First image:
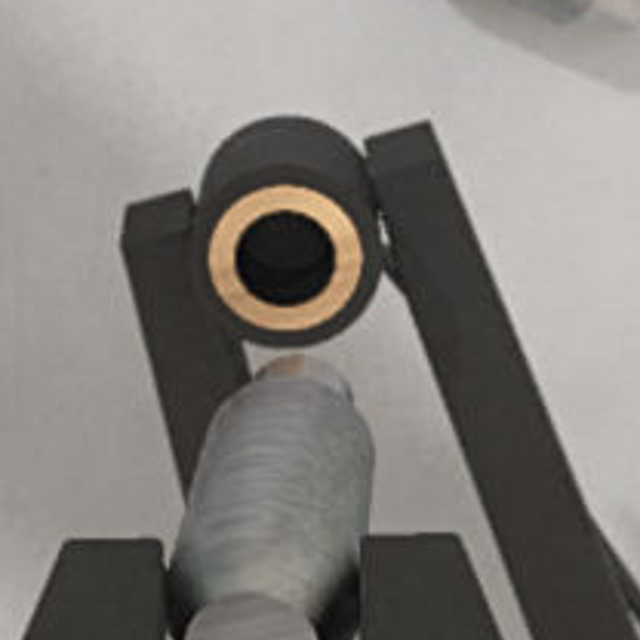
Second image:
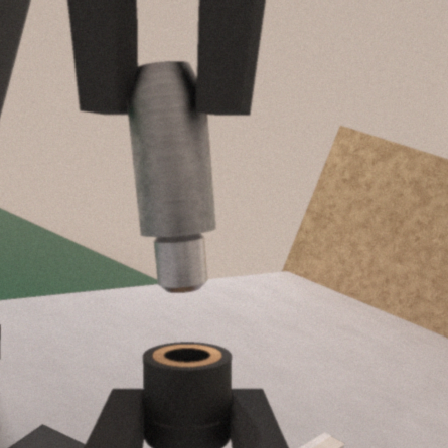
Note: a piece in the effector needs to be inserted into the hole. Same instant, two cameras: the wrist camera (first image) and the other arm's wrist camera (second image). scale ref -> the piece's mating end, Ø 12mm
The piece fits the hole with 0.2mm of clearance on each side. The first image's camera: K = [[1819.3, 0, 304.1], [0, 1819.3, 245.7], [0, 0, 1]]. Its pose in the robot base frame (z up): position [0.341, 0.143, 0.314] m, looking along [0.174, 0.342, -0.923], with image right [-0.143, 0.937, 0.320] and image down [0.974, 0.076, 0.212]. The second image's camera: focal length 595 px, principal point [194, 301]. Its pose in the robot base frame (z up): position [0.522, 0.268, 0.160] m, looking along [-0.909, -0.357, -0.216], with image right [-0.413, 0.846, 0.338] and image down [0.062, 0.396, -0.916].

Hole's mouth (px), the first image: [285, 259]
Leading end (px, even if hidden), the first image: [301, 397]
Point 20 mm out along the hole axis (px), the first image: [282, 319]
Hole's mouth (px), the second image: [187, 354]
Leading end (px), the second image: [183, 289]
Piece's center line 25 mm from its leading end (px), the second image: [174, 183]
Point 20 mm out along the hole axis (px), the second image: [187, 280]
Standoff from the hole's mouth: 19.8 mm
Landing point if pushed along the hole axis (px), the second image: [183, 367]
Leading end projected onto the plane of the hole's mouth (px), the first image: [302, 332]
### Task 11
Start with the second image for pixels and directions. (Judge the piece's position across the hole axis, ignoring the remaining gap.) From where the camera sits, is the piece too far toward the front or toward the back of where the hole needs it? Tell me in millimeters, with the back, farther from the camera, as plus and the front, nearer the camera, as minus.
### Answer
-9.6 mm
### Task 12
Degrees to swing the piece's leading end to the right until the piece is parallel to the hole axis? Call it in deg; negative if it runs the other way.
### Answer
-5
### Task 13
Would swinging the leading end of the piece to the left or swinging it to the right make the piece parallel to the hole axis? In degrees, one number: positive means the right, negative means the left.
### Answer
-5
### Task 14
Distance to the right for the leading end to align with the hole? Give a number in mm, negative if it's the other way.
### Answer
0.9
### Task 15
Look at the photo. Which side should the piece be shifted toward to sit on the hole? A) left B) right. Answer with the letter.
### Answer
B
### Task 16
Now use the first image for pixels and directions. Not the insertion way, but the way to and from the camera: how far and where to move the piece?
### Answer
9.3 mm closer to the camera
